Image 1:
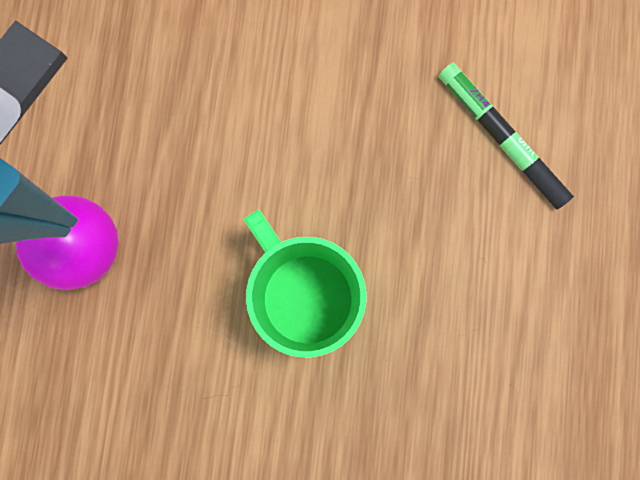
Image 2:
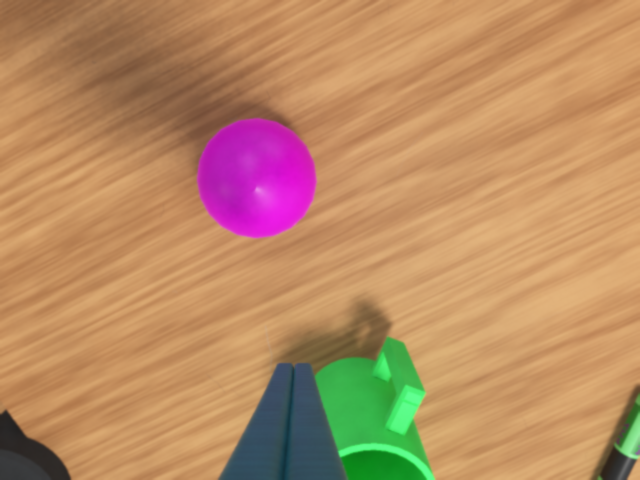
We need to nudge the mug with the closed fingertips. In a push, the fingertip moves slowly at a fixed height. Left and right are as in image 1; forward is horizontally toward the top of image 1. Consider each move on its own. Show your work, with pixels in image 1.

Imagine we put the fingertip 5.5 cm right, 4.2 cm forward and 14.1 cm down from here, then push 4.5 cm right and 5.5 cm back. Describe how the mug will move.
Center of mass: (302, 290)
Path: (223, 194) to (284, 269)
Looking along the push, its line passes 0.1 cm right of the center of mass.
That leaves almost no lever to turn it.
Answer: It slides along with almost no turn.

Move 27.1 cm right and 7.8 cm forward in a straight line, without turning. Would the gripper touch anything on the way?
Path of the gripper's tip: (63, 221) to (610, 69)
Height above the table: 17.3 cm to 17.3 cm
Nothing is in the way.
Answer: No.

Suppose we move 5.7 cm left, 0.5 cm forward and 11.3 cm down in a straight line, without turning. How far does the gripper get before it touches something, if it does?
Path of the gripper's tip: (63, 221) to (49, 239)
Height above the table: 17.3 cm to 6.0 cm
After 12.0 cm, a finger hits the ball at (45, 232).
Answer: About 12.0 cm

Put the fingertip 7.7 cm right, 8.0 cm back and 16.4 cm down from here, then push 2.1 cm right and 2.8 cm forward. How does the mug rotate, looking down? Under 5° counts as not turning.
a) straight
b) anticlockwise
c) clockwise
Center of mass: (302, 290)
Path: (255, 361) to (283, 323)
Looking along the push, its line passes 0.1 cm right of the center of mass.
That leaves almost no lever to turn it.
Answer: a

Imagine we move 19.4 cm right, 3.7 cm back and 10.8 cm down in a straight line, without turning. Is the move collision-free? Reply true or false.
Path of the gripper's tip: (63, 221) to (424, 302)
Height above the table: 17.3 cm to 6.5 cm
After 16.4 cm, a finger hits the mug at (358, 283).
Answer: false
